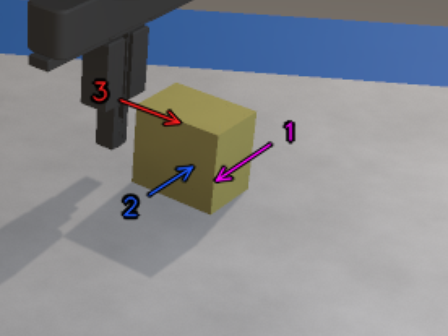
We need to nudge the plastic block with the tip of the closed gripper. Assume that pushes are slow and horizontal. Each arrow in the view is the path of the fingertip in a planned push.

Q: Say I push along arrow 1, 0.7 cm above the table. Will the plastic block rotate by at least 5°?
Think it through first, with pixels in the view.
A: The push goes from (270, 144) to (216, 180).
In the view, it goes mostly left.
The center of mass is at (193, 147). Projected to the push's height, it's at (190, 173).
The push's line passes below the center of mass.
Pushing left, below the center of mass, turns it clockwise.
Answer: Yes.
